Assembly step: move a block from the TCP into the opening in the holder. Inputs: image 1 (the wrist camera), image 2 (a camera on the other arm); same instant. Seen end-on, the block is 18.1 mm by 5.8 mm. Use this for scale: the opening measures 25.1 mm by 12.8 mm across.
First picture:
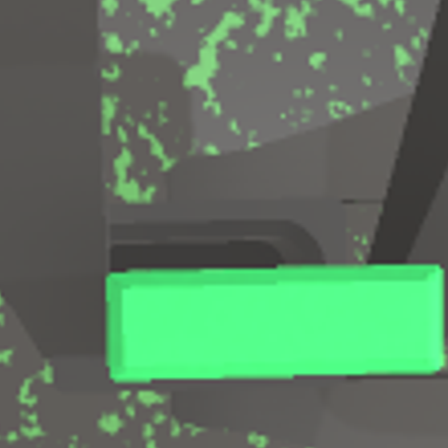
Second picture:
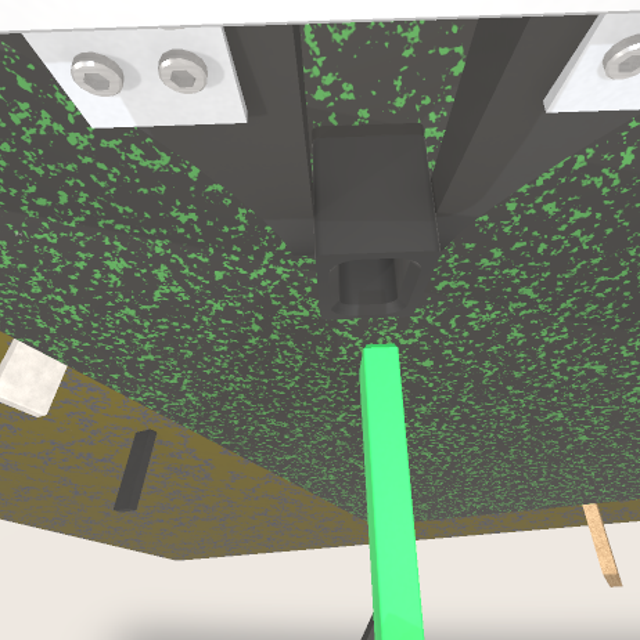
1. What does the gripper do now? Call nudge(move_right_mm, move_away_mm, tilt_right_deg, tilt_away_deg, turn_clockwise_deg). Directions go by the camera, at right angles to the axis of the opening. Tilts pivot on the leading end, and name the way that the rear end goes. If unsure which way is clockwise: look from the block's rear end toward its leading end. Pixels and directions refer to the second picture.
nudge(0.0, 0.0, 0, 0, 0)
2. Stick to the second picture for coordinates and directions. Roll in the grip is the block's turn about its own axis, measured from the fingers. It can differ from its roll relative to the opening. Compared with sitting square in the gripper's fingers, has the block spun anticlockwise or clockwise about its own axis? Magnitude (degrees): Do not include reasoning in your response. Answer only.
0°
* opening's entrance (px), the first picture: (197, 296)
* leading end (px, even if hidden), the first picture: (204, 298)
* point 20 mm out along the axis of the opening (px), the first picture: (208, 299)
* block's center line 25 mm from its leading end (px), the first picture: (221, 304)
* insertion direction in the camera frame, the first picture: [-0.02, -0.13, 0.99]
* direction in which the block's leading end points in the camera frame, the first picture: [-0.02, -0.13, 0.99]
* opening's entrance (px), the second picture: (371, 291)
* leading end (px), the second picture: (376, 356)
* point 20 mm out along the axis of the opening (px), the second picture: (379, 393)
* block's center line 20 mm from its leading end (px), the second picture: (384, 470)
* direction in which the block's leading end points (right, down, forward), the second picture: [-0.04, -0.93, 0.37]
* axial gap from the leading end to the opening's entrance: 13 mm
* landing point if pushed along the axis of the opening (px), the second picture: (371, 291)
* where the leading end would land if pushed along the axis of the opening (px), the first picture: (197, 296)
